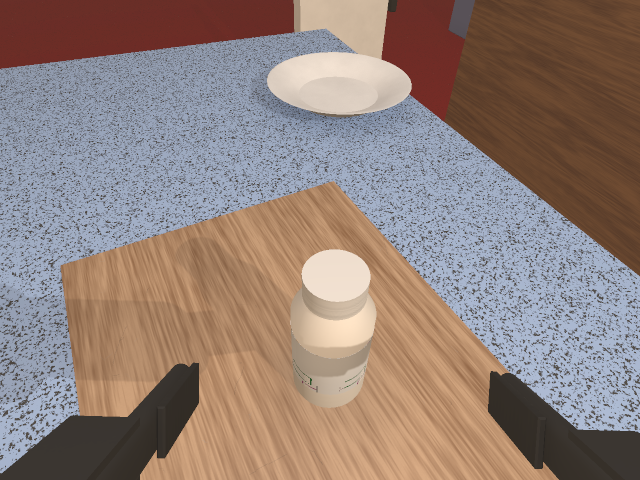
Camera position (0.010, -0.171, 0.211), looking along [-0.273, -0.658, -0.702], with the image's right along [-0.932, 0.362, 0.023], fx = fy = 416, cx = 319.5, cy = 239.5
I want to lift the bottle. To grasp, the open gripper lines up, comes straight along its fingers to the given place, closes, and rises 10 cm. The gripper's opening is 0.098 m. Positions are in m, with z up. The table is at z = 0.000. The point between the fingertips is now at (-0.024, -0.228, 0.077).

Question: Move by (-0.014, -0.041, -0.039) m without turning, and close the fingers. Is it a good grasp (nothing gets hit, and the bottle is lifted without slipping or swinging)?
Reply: Yes

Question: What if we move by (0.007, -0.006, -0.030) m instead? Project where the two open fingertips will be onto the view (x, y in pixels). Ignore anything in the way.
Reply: (192, 410) and (441, 417)

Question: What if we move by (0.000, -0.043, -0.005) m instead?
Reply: (183, 296) and (419, 302)

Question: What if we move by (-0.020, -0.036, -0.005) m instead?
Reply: (234, 296) and (469, 302)
